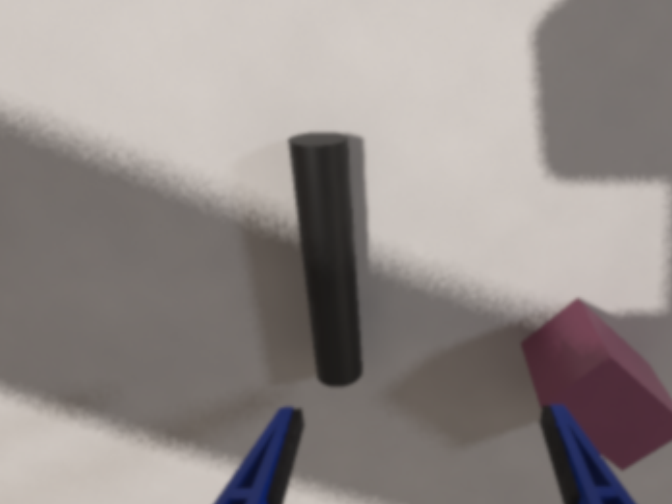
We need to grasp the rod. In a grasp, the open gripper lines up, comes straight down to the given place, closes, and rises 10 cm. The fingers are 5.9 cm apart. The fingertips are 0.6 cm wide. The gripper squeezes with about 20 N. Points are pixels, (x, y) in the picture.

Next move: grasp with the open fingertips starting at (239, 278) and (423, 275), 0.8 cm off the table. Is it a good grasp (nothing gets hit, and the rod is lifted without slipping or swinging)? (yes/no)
yes
